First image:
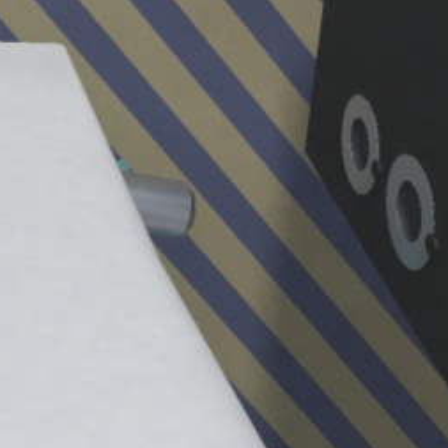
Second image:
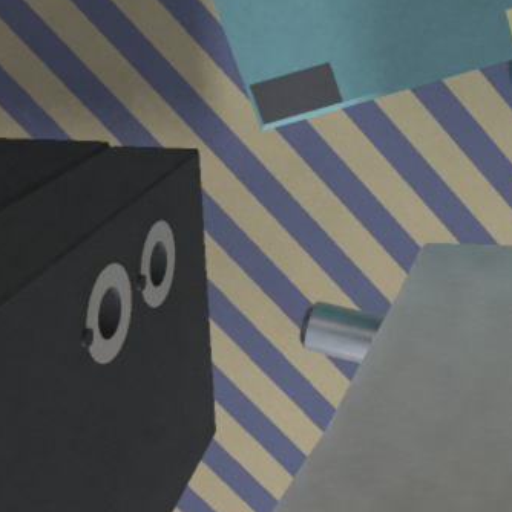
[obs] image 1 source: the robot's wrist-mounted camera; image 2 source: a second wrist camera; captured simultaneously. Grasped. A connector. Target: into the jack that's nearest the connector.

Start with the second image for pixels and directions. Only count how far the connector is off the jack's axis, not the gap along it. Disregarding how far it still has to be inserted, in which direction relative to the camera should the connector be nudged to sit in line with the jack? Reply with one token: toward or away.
away

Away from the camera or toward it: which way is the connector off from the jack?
toward

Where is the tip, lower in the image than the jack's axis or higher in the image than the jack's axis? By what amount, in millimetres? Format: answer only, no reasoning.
0.5 mm lower

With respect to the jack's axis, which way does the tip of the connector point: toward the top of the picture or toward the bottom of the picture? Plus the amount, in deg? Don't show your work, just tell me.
11° up

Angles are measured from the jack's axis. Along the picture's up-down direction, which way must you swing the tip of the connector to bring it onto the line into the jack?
Downward
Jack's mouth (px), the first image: (409, 211)
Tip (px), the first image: (188, 210)
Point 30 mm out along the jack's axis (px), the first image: (107, 202)
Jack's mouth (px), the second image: (109, 312)
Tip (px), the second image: (305, 323)
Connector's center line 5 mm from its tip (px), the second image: (348, 333)
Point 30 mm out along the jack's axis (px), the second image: (377, 321)
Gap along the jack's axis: 22.1 mm
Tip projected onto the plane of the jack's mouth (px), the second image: (105, 317)
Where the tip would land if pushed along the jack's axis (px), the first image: (413, 217)
